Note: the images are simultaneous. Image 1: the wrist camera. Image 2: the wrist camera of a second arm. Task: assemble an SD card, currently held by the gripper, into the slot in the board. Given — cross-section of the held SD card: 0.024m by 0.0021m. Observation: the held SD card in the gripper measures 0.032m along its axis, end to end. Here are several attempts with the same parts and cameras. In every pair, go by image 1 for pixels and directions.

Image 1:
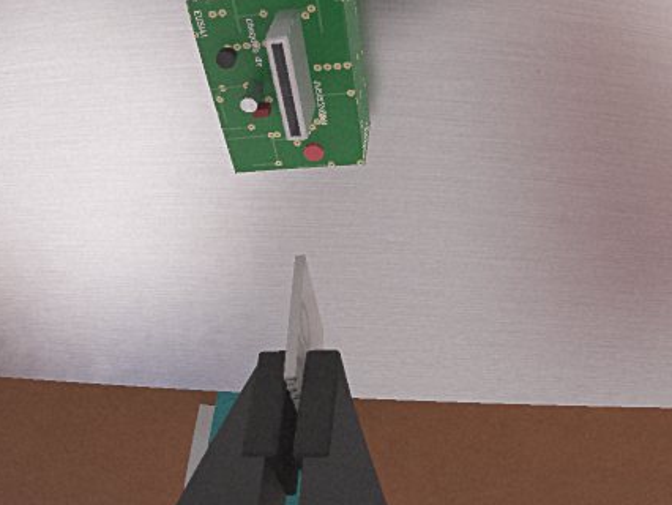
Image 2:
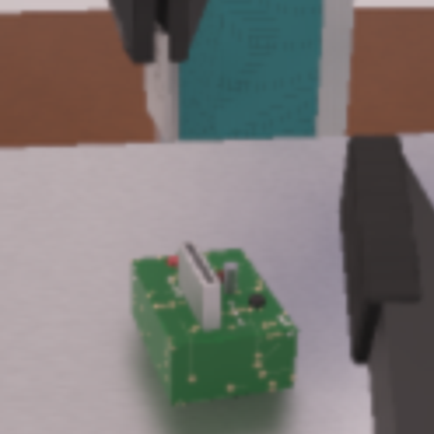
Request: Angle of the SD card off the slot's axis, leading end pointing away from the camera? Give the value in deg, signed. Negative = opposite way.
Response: 6
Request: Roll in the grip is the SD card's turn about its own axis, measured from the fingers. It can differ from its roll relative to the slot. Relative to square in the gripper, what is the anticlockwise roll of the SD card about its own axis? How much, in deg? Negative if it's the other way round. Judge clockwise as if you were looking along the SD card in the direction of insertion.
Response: 0
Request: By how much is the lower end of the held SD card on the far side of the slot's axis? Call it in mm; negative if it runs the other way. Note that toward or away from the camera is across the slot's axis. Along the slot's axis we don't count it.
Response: 31.6
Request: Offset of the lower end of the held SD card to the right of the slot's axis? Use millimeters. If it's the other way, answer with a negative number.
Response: 14.7
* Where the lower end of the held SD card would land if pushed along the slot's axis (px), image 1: (324, 208)

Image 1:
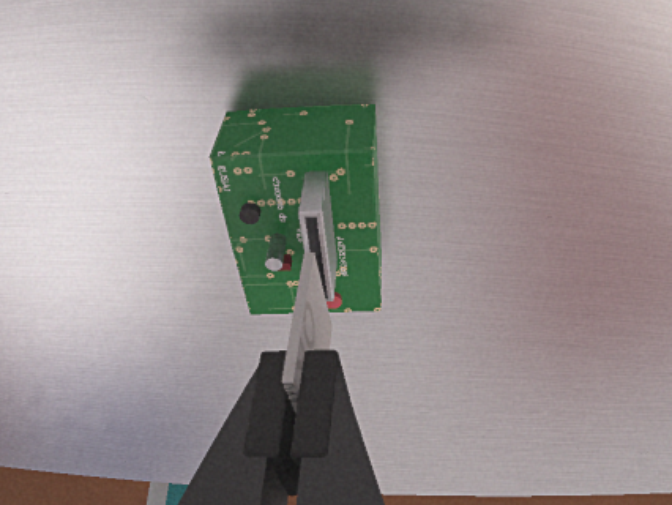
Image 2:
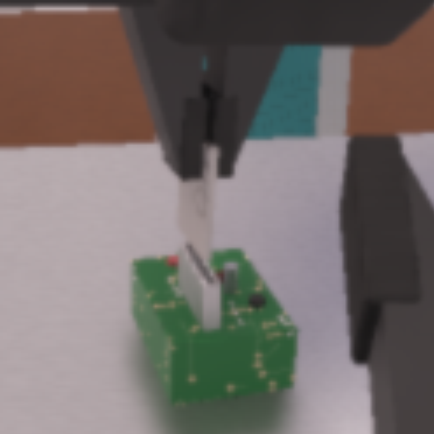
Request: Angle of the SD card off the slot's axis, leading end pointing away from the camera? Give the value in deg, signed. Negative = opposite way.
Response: -2
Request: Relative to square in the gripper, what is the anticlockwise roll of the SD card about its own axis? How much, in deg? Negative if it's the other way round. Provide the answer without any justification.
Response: 0
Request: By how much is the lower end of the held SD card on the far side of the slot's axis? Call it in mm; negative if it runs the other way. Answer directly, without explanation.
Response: 7.0
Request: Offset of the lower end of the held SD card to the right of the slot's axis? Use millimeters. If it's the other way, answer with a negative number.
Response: 1.2
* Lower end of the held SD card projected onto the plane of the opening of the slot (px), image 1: (319, 283)

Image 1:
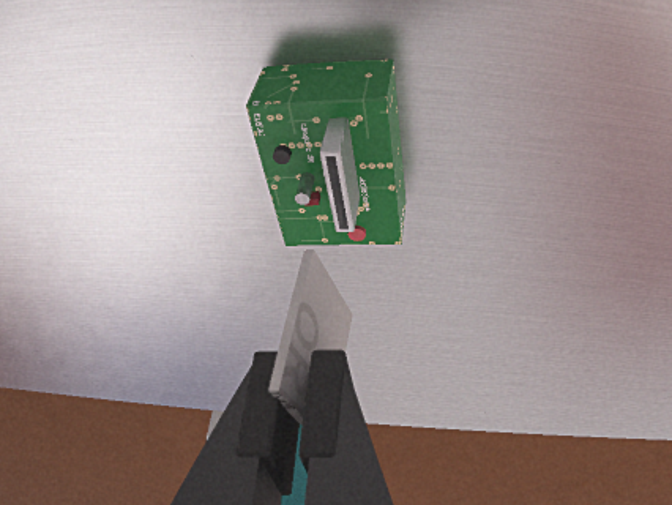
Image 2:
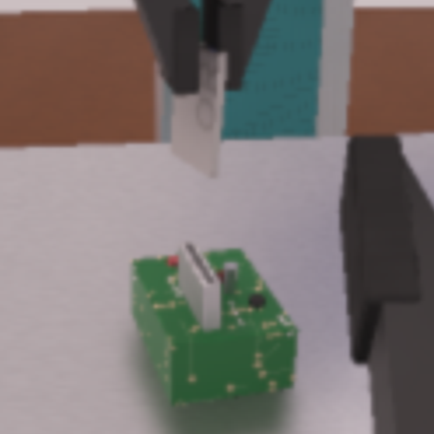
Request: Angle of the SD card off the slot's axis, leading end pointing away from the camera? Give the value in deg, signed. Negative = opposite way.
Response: -5
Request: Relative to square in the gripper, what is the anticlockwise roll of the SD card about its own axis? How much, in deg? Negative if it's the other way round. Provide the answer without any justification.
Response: 11
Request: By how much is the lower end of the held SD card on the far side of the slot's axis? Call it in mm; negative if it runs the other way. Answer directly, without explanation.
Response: -1.3
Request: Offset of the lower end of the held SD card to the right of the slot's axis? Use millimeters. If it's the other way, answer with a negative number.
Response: 2.2
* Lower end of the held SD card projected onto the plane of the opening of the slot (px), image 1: (347, 192)
